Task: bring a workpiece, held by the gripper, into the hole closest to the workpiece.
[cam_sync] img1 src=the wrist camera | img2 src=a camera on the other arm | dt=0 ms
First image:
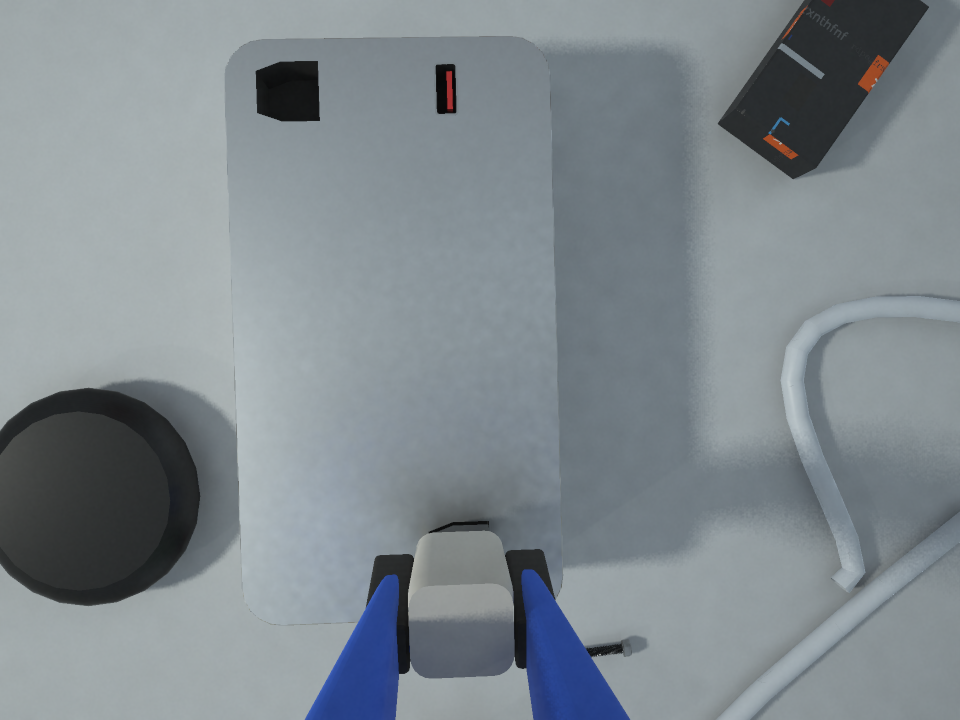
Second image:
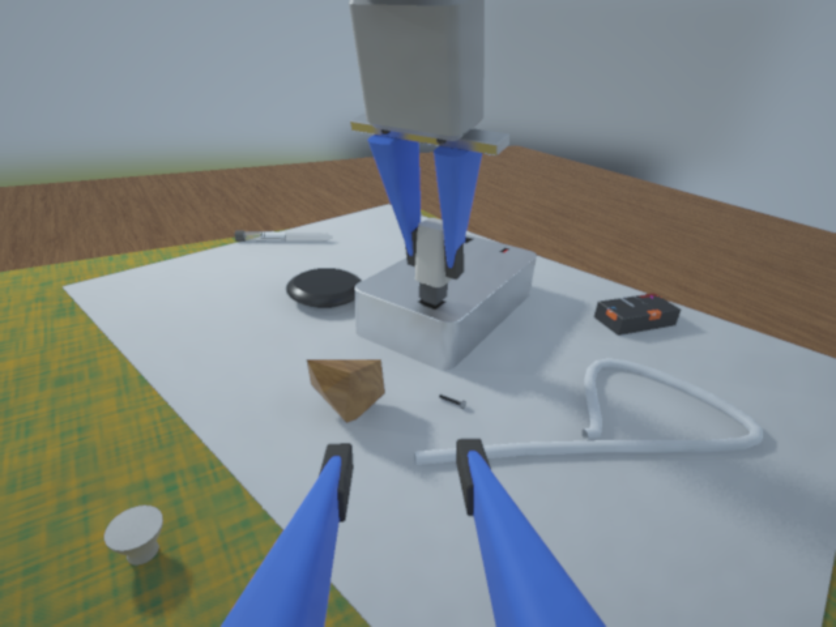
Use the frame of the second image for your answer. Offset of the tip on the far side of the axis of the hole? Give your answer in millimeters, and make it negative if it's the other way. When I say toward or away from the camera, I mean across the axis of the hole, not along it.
0.3
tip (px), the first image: (459, 553)
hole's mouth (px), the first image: (459, 551)
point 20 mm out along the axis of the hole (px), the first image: (460, 575)
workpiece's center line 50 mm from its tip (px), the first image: (461, 628)
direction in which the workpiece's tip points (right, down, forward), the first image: [-0.04, -0.02, 1.00]
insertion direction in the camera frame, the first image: [-0.04, -0.02, 1.00]
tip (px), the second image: (431, 297)
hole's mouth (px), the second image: (431, 302)
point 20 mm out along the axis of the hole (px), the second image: (433, 275)
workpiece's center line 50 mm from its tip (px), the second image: (437, 225)
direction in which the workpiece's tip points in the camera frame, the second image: [-0.05, 0.87, 0.49]
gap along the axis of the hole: 3.2 mm
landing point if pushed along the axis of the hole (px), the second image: (431, 302)
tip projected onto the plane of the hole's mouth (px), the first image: (459, 549)
